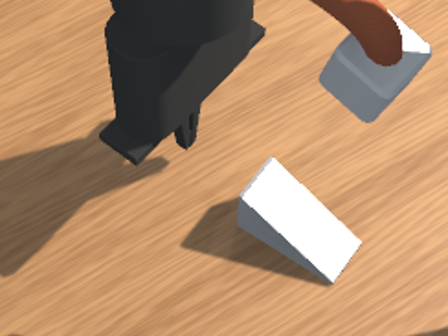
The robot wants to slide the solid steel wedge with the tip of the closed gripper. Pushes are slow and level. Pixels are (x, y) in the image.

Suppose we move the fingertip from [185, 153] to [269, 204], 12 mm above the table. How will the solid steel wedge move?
It slides along with almost no turn.
